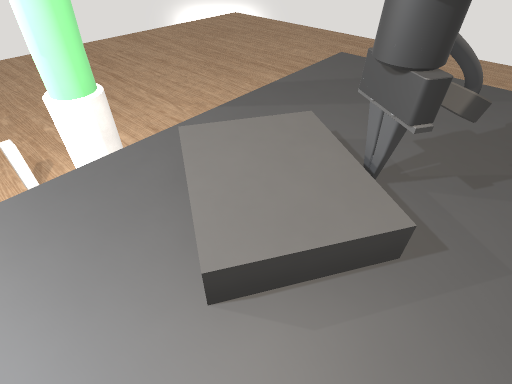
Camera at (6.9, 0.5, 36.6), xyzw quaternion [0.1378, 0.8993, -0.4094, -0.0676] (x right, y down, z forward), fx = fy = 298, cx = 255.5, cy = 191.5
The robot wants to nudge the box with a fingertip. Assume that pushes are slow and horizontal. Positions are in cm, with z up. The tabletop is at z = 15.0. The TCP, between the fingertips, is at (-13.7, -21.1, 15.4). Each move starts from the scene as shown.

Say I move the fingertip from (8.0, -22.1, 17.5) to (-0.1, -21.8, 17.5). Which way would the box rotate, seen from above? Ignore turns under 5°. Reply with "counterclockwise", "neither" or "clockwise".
neither

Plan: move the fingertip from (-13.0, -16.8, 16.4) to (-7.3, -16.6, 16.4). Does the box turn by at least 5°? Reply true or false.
true

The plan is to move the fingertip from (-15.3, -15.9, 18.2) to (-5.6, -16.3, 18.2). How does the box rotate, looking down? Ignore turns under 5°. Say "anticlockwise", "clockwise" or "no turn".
clockwise

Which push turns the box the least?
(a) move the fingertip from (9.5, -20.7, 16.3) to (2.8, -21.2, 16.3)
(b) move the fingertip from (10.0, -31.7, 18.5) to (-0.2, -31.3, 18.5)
(a)

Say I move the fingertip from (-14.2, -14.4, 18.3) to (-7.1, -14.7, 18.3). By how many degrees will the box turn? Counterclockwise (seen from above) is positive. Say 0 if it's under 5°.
-10

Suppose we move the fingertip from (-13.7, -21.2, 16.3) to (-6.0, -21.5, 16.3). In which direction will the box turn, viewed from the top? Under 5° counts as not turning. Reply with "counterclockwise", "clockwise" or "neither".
neither

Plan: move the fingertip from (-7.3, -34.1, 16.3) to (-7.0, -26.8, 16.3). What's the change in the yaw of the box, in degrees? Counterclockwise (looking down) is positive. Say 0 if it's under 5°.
-12
